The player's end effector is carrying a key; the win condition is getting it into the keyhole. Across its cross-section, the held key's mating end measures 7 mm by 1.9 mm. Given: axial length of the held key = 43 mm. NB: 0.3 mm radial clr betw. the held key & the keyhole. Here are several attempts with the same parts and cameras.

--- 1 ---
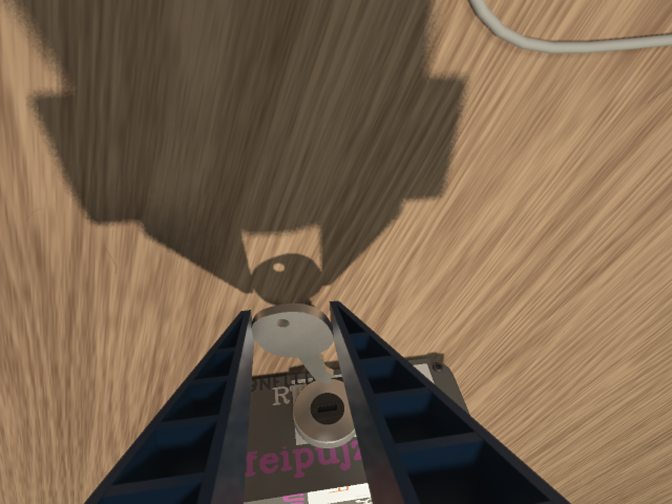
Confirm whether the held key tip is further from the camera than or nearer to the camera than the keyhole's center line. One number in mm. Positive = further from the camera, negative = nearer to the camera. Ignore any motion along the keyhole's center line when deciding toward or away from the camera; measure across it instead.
-1.2
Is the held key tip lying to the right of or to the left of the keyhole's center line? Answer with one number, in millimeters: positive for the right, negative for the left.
0.5
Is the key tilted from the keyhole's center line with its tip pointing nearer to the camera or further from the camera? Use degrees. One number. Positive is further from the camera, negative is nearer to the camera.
4.2
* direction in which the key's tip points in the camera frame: [0.33, 0.67, 0.67]

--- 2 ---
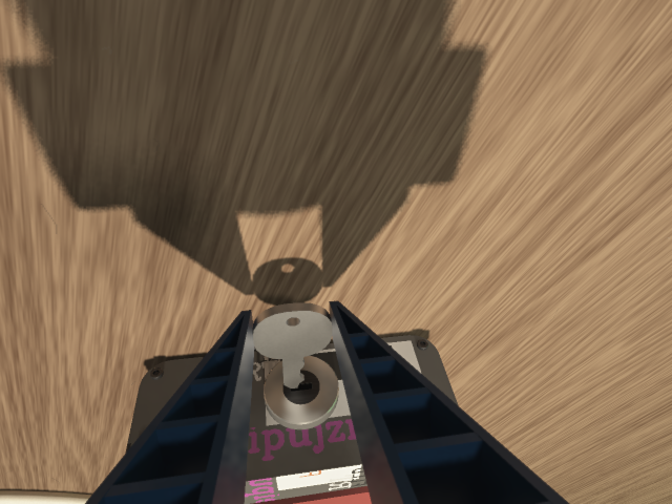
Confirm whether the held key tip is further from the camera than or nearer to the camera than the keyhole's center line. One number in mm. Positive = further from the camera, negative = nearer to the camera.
-0.2
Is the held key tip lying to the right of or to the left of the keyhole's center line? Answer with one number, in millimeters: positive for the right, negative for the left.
-2.5
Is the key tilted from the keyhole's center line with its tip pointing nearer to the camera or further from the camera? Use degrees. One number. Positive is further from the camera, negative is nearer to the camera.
-0.6
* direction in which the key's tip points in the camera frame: [-0.06, 0.73, 0.68]

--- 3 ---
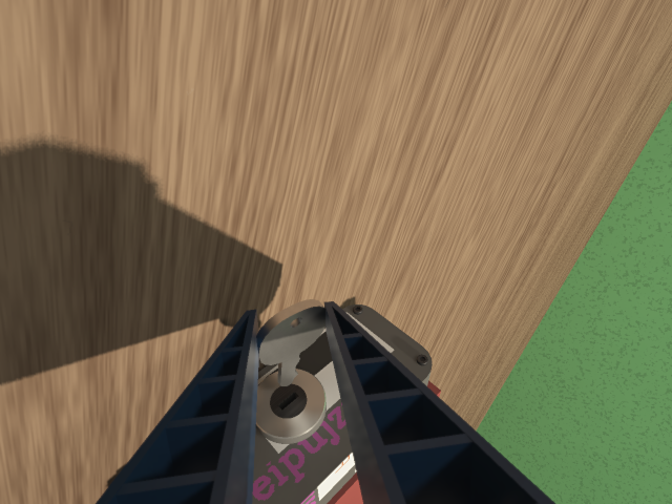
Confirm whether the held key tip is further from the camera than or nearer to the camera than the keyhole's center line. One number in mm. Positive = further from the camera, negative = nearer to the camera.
3.5
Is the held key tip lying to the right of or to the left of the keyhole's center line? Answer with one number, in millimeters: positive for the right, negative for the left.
0.8
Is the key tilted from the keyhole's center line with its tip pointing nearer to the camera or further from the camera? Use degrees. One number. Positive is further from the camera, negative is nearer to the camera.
4.8
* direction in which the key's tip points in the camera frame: [-0.13, 0.70, 0.70]

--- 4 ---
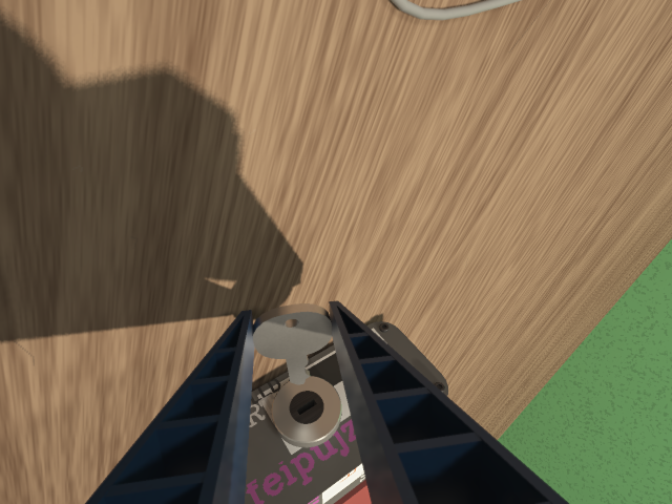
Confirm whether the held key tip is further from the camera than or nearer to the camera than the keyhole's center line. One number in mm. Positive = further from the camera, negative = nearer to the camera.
1.3
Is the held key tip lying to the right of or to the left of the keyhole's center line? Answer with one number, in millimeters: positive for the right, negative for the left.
-1.4
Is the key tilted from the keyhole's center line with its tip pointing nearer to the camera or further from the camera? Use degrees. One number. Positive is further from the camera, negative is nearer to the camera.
1.6
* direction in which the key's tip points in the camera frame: [0.01, 0.70, 0.72]

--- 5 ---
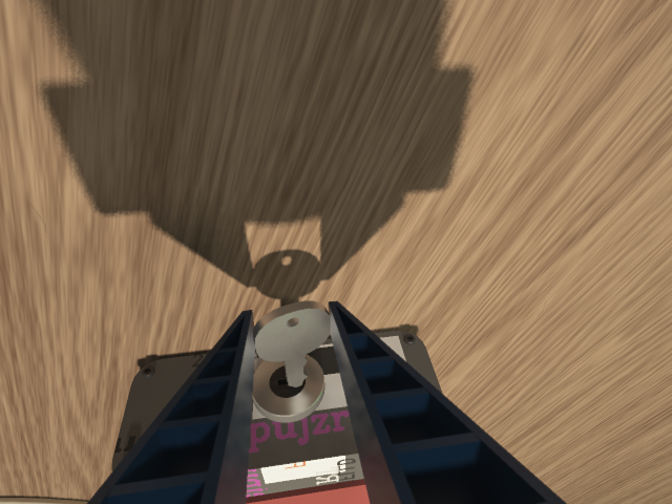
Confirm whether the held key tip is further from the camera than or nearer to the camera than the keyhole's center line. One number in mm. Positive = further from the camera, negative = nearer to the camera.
-3.3
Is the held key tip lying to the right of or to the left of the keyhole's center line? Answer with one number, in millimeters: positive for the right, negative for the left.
3.4
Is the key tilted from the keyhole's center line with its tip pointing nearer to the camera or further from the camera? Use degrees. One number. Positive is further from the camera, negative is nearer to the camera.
3.1
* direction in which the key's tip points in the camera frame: [-0.02, 0.71, 0.70]
